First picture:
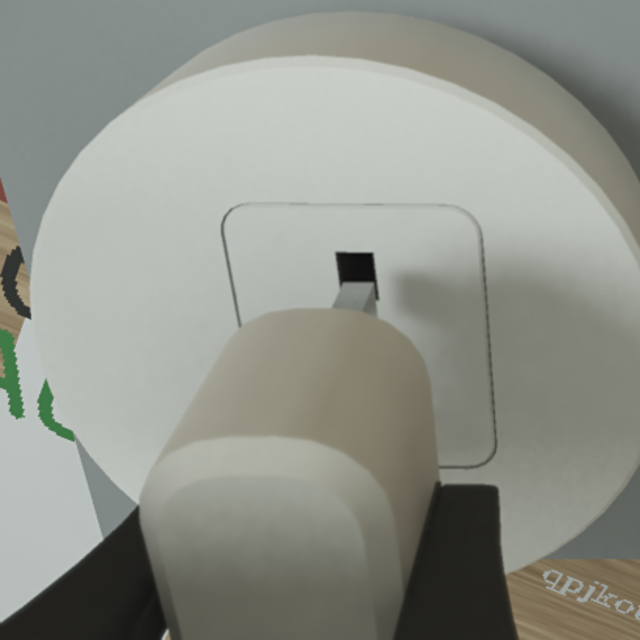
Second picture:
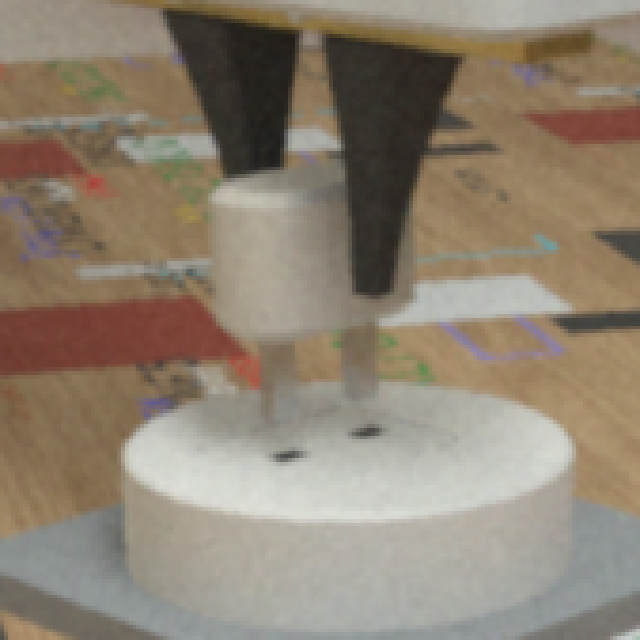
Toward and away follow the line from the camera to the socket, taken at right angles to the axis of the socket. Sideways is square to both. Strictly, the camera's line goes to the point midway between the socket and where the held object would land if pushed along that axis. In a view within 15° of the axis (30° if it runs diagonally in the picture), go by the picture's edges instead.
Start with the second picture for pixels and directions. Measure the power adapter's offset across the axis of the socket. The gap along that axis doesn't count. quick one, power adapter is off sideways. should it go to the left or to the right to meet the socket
to the right

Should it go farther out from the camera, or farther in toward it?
Farther in toward the camera, 2 mm.

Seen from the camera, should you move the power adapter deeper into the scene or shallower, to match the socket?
Shallower
